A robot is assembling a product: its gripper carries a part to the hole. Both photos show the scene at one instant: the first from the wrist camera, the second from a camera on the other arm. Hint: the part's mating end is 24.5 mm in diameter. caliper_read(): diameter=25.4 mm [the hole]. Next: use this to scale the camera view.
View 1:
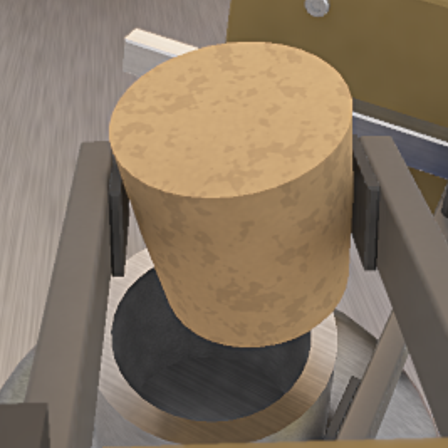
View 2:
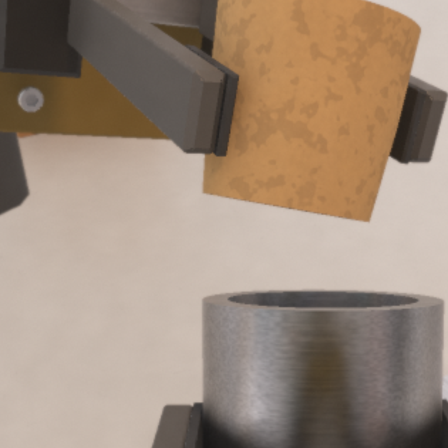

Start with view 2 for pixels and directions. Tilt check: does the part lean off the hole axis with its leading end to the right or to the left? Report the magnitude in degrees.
10° left

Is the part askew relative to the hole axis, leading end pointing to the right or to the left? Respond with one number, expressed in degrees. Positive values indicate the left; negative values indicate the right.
+10

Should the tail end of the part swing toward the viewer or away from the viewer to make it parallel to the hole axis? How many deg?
0°

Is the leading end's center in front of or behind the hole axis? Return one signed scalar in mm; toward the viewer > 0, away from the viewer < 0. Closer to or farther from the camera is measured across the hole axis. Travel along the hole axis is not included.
+2.1
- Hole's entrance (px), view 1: (211, 330)
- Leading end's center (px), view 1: (256, 272)
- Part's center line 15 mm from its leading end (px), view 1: (240, 179)
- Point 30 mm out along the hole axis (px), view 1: (213, 165)
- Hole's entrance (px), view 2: (322, 298)
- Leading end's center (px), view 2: (285, 207)
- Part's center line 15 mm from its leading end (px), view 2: (306, 91)
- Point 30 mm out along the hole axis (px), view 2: (324, 69)
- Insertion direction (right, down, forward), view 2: [0.00, 1.00, 0.09]
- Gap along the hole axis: 12.1 mm
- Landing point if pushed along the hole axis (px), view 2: (285, 300)
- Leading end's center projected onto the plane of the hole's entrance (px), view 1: (253, 333)

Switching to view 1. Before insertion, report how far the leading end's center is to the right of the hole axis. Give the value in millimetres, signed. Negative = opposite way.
+5.3

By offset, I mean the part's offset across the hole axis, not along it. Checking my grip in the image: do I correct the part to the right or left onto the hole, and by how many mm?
Left, 5.3 mm
